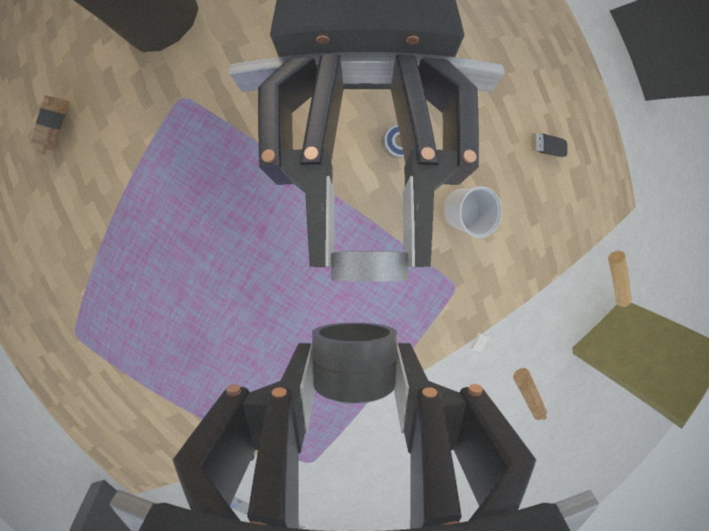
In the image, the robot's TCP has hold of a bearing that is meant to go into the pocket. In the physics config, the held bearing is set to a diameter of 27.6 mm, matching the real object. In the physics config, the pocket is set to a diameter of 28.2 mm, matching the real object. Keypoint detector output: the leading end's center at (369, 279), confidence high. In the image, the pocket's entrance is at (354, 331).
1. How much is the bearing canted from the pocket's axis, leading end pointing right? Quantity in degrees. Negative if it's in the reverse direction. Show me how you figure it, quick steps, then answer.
Leading end at (369, 279)
10 mm back along its center line: (369, 252)
If it were straight, that would be at (369, 252)
The difference has a component of 0.0 px right
At about 2.79 px/mm, that's 0.0 / 2.79 = 0.0 mm
Its rear end leans asin(0.0 / 10) = 0° that way
Answer: 0

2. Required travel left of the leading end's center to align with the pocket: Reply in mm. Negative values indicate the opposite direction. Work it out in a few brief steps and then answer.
Leading end at (369, 279), pocket at (354, 331)
Gap along the axis ≈ 21.5 mm
Pushed straight in, it lands at (369, 337)
Its miss has a component of 14.7 px right
Scale that way ≈ 2.62 px/mm
Offset = 14.7 / 2.62 = 5.6 mm
Answer: 5.6

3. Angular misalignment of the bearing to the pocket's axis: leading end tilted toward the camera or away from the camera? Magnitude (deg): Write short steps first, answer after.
If it were straight, the bearing would be seen about 85° from end-on
It's seen about 88° from end-on
Its rear end leans 88 - 85 = 3° away from the camera, so its leading end points toward the camera
Answer: Toward, 3 deg

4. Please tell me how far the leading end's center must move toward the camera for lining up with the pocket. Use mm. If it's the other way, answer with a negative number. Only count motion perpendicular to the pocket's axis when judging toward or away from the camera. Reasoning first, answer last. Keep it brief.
Leading end at (369, 279), pocket at (354, 331)
Gap along the axis ≈ 21.5 mm
Pushed straight in, it lands at (369, 337)
Its miss has a component of 6.2 px toward the camera
Scale that way ≈ 0.66 px/mm
Offset = 6.2 / 0.66 = 9.4 mm
Answer: -9.4

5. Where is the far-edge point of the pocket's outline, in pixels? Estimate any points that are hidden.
(355, 323)

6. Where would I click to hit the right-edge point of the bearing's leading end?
(407, 279)

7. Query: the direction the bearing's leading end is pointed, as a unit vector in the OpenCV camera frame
[0.00, 1.00, -0.01]

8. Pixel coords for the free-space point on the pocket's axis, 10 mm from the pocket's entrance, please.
(354, 307)
